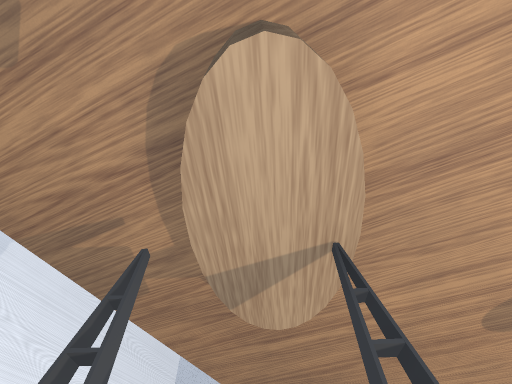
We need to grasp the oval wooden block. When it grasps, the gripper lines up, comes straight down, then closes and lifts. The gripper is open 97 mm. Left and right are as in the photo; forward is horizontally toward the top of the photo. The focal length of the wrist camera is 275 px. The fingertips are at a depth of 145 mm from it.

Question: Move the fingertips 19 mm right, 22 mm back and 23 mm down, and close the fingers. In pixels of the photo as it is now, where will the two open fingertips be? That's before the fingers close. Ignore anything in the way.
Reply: [197, 246] and [347, 241]

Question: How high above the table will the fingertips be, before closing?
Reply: 15 mm

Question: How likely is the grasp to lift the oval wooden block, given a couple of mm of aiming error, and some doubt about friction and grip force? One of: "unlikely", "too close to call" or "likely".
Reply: likely
